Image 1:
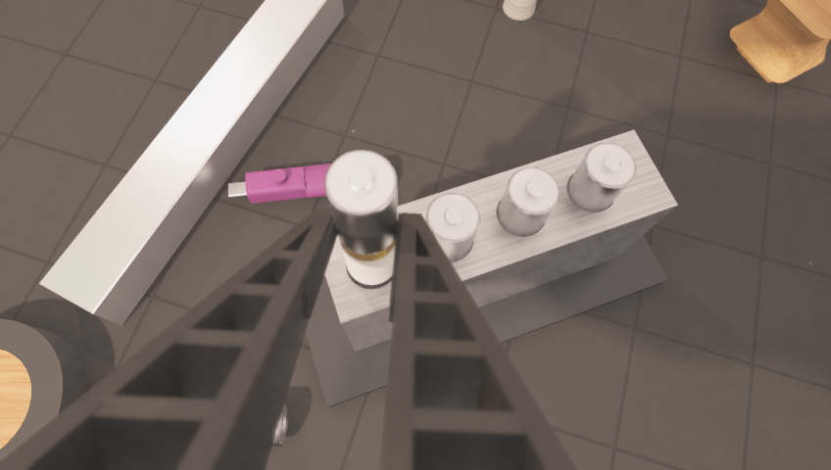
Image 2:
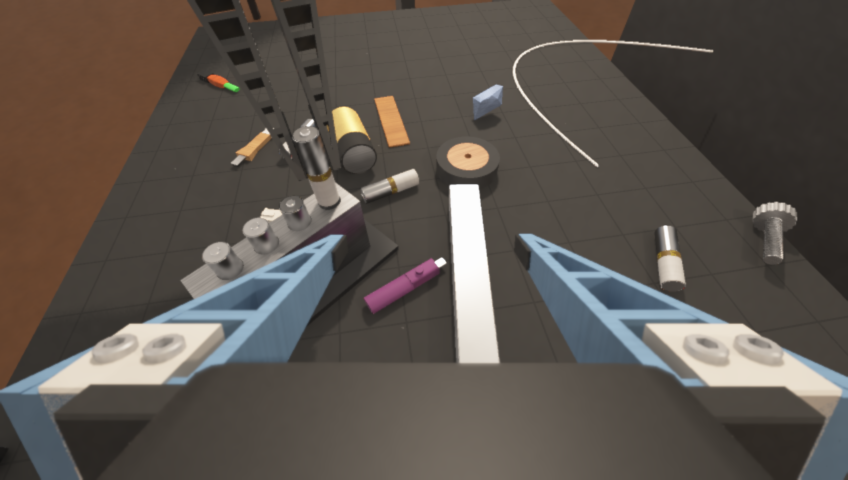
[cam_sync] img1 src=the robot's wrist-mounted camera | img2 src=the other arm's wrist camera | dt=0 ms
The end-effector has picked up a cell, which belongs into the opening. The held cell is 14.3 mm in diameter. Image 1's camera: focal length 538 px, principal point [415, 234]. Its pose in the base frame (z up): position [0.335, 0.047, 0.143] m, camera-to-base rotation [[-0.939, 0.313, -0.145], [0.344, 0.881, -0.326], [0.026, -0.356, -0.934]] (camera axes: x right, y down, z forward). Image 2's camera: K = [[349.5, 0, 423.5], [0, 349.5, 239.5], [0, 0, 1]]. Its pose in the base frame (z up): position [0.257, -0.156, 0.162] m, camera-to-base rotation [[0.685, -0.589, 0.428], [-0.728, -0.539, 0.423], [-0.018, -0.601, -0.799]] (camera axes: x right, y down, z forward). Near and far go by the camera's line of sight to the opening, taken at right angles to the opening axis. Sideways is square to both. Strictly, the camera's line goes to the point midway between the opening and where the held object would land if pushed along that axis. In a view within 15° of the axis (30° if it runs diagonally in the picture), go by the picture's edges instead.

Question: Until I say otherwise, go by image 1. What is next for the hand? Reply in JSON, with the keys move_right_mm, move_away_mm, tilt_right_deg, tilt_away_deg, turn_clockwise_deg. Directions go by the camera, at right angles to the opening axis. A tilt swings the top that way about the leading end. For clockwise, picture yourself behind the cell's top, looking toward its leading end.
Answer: {"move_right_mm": -0.1, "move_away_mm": 0.0, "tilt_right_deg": 0, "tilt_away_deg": 0, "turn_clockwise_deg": 0}

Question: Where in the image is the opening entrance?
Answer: [372, 263]

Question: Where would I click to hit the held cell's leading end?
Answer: [371, 260]

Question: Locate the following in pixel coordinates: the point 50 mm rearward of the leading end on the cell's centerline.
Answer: [360, 181]

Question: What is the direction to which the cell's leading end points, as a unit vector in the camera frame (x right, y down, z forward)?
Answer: [-0.03, 0.36, 0.93]

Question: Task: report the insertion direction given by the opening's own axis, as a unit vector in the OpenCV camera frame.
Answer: [-0.03, 0.36, 0.93]

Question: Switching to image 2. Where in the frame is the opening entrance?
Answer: [329, 201]

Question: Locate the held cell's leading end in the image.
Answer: [328, 198]

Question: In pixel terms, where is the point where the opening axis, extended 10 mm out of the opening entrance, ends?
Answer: [325, 190]

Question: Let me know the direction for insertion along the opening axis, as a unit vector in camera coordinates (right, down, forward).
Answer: [0.02, 0.60, 0.80]

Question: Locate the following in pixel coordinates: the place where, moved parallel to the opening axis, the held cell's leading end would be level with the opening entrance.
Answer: [329, 201]

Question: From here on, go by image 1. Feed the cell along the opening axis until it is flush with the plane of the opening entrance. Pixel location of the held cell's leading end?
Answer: [372, 263]

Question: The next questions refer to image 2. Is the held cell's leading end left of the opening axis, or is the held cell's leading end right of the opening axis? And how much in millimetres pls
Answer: left, 0.1 mm
